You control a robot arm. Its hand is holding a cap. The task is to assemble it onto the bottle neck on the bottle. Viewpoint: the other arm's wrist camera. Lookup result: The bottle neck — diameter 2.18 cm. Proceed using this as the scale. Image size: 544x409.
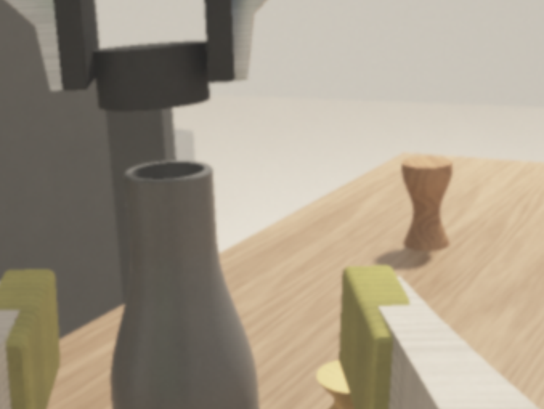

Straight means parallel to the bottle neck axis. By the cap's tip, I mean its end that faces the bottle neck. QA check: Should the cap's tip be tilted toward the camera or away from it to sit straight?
The tip should be tilted 2° away from the camera.
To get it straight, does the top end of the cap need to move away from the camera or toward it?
Toward
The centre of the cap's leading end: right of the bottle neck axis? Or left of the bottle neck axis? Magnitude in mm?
Left, 2.1 mm
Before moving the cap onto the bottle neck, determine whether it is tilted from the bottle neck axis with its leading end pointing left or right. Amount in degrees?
Right, 1°
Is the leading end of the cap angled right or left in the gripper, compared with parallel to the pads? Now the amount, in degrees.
Right, 1°
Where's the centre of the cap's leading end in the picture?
(154, 103)
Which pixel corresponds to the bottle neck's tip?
(168, 170)
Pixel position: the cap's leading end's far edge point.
(154, 97)
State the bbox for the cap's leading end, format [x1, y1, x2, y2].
[98, 96, 210, 111]
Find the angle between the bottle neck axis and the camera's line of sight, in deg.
77°
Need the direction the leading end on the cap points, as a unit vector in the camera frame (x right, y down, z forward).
[0.08, 0.97, 0.22]
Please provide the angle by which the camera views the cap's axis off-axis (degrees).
84°
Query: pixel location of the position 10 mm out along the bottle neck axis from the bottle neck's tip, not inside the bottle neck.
(165, 129)
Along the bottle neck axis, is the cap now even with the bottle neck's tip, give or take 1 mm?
No
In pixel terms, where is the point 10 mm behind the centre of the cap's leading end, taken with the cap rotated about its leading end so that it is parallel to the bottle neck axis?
(151, 61)
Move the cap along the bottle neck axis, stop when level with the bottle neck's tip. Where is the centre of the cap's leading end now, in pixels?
(159, 170)
